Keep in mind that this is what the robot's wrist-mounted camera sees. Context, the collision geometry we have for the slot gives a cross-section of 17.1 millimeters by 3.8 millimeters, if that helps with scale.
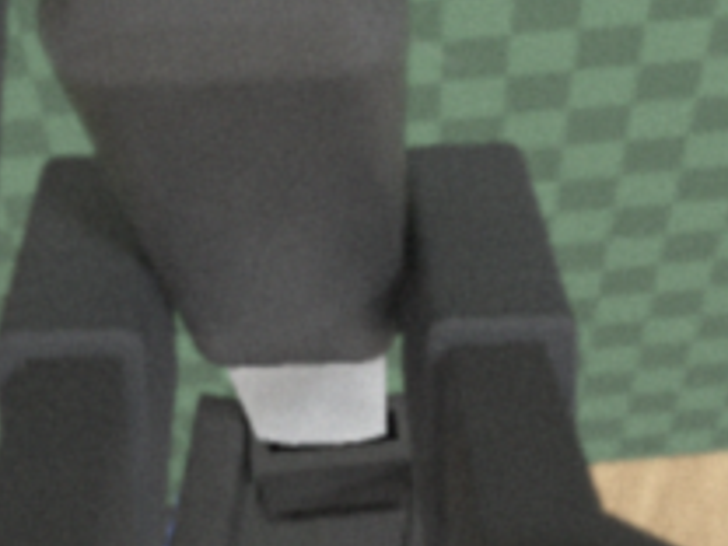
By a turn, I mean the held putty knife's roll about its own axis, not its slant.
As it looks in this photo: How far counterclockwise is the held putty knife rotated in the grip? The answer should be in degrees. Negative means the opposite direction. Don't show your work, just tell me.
0
